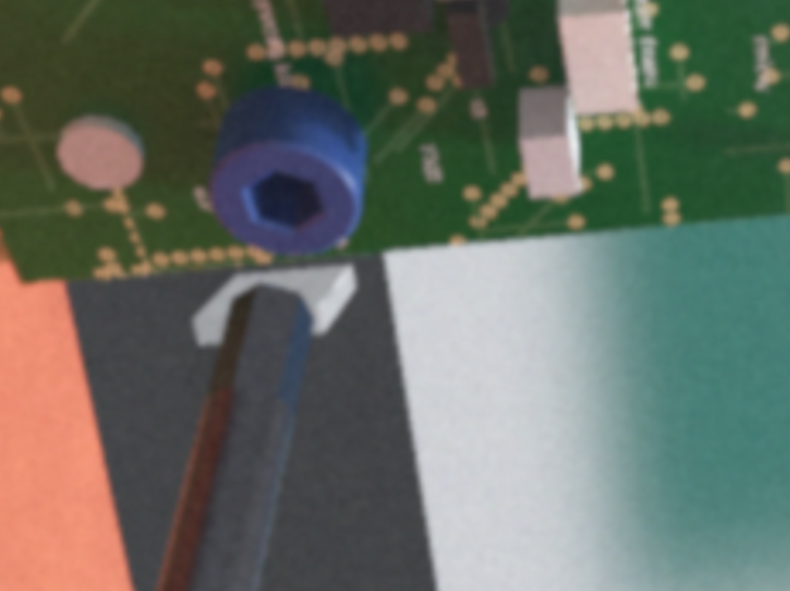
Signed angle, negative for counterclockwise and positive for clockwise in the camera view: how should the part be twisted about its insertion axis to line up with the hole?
6°

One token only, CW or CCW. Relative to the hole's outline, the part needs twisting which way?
CW

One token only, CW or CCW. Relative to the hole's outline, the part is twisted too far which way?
CCW

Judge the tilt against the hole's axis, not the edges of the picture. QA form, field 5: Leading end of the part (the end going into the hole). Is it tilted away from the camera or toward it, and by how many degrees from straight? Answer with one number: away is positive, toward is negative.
-9°

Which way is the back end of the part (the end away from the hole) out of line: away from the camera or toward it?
Away from the camera

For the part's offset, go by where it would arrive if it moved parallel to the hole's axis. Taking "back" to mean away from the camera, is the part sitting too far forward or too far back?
too far forward

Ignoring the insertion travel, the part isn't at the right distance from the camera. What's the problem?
It's too close to the camera.

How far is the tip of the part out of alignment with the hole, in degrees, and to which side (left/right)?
4 degrees, right
